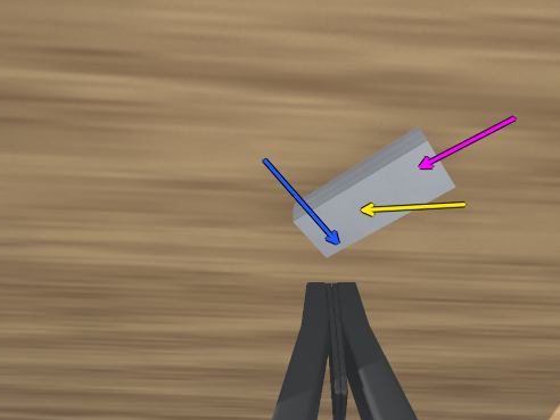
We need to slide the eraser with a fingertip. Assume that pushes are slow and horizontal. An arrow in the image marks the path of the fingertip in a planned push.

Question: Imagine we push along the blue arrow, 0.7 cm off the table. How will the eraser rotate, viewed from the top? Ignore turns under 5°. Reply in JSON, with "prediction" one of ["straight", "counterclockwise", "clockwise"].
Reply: {"prediction": "counterclockwise"}
